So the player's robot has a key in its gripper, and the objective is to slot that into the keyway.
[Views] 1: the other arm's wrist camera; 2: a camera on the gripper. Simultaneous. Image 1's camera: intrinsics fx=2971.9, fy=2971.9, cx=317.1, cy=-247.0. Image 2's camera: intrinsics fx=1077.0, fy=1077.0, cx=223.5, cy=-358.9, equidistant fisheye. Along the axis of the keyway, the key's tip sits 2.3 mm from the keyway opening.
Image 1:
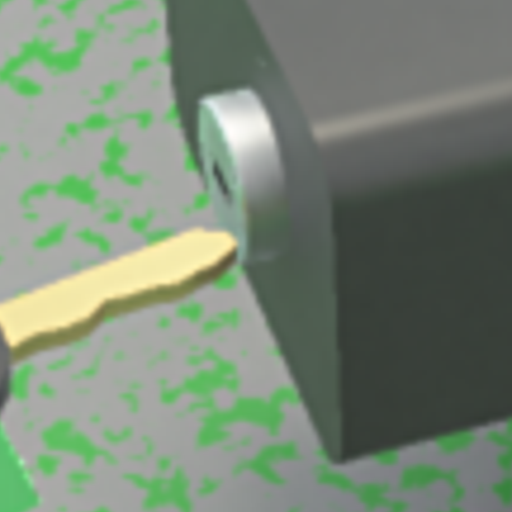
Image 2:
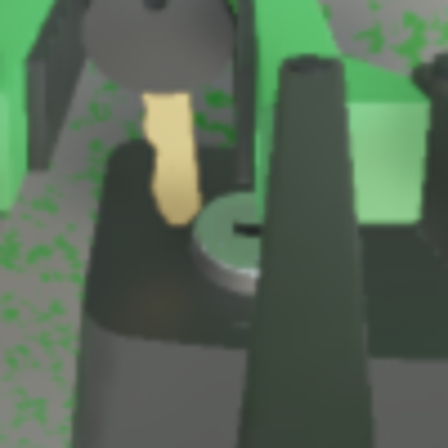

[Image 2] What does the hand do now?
Swing the key's back end 10 degrees to the right, pivoting on its tip. Move the key 12 mm to the right and 2 mm away from the viewer. Then slide it straight in.
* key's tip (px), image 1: [232, 247]
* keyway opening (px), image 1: [221, 181]
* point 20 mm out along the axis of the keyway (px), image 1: [49, 222]
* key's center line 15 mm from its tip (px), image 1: [108, 296]
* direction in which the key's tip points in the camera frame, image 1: [0.88, -0.28, 0.38]
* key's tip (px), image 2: [178, 218]
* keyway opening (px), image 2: [253, 231]
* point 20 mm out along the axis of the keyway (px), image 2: [272, 143]
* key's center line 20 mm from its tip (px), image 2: [168, 126]
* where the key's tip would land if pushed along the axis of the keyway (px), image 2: [177, 228]
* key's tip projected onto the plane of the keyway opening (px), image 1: [253, 242]

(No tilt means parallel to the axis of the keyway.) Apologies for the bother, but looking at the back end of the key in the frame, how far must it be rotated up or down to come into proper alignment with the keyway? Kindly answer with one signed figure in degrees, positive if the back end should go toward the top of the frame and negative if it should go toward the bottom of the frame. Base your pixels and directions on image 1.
+7°

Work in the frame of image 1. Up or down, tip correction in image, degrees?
Down 7°

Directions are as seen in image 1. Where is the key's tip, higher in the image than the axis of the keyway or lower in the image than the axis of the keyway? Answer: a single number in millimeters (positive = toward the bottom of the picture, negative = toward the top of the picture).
7

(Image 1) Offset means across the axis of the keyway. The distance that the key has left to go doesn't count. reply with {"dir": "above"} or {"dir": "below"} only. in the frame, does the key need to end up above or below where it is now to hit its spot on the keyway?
{"dir": "above"}
